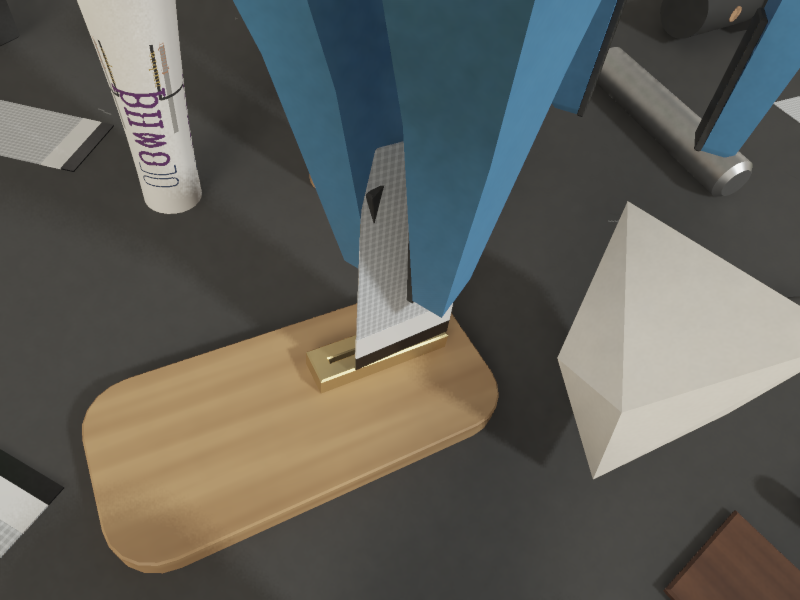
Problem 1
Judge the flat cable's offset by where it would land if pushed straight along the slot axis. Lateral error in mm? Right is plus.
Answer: 5.4 mm
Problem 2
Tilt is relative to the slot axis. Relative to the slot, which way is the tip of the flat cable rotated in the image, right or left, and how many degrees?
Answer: Right, 3 degrees
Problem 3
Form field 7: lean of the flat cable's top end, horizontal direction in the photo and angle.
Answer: Left, 3°
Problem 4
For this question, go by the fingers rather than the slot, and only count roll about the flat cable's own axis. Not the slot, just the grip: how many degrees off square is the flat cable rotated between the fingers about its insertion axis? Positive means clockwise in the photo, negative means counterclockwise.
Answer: 26°
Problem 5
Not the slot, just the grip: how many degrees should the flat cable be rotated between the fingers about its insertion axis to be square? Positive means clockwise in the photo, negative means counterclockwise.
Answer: -26°
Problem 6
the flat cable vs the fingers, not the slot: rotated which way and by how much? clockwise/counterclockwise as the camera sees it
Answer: clockwise, 26°
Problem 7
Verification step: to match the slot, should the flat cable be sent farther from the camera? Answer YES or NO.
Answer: YES
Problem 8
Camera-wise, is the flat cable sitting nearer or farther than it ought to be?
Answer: nearer
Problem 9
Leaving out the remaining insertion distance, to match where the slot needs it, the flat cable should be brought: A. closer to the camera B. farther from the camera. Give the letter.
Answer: B
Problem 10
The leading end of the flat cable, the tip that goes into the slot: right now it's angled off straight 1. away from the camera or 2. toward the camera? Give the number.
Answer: 2
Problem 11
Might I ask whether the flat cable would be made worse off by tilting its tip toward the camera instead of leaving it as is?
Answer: Yes
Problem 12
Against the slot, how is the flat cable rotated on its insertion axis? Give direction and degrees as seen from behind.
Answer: Anticlockwise 3°
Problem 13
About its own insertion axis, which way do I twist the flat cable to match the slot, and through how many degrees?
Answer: Clockwise, through 3 degrees.
